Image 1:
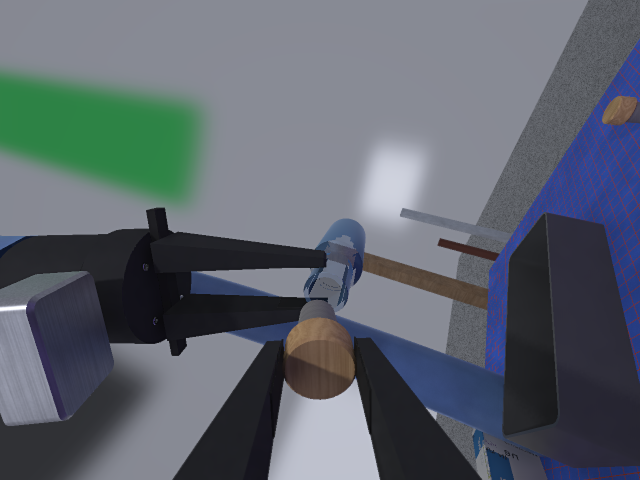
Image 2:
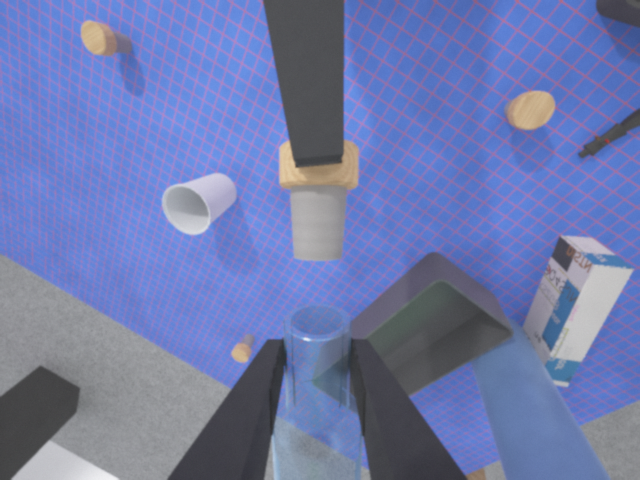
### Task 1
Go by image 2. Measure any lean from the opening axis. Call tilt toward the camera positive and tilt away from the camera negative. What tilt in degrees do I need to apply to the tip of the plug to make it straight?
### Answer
-12°
